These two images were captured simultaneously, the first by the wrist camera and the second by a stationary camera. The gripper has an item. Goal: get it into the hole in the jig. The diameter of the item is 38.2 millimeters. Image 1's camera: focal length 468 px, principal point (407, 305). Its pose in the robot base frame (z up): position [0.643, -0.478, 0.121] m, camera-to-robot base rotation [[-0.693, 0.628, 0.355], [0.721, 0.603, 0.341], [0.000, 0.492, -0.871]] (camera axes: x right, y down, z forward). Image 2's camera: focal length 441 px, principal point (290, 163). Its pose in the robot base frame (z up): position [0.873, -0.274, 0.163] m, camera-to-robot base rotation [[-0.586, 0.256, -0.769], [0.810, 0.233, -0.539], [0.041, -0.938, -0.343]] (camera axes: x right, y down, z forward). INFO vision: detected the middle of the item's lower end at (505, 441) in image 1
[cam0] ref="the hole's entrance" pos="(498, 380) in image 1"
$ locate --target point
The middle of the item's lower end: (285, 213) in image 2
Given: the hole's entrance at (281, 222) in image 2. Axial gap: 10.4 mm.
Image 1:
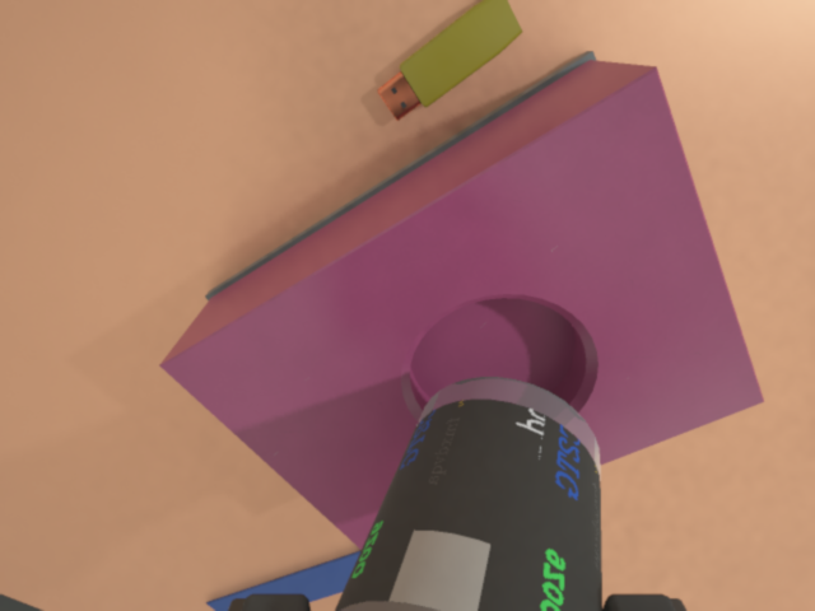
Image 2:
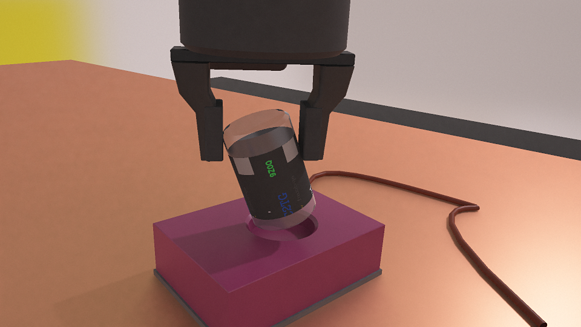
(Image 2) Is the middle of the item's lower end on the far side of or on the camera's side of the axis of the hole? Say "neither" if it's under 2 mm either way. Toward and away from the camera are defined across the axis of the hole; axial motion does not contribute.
camera's side
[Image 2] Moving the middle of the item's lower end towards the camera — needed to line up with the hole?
no
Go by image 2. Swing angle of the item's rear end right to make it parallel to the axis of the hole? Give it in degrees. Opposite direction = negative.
+18
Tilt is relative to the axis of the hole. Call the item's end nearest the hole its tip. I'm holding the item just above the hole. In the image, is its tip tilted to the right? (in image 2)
Yes
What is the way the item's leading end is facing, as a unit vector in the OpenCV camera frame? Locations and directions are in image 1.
[0.32, -0.49, 0.81]
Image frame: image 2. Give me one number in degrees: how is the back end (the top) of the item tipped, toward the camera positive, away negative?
+4°
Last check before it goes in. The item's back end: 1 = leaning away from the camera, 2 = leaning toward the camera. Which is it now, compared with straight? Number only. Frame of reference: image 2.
2
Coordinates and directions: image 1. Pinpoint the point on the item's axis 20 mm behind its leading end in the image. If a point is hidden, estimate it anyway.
(488, 519)
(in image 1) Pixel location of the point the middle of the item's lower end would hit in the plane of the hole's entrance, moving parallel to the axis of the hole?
(497, 408)
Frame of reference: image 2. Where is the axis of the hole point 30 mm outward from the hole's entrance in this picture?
(283, 176)
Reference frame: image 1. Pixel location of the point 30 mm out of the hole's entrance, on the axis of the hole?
(528, 489)
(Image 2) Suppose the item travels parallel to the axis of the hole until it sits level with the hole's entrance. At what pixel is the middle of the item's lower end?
(284, 229)
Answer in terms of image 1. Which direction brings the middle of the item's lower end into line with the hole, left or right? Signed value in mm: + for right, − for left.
+1.9
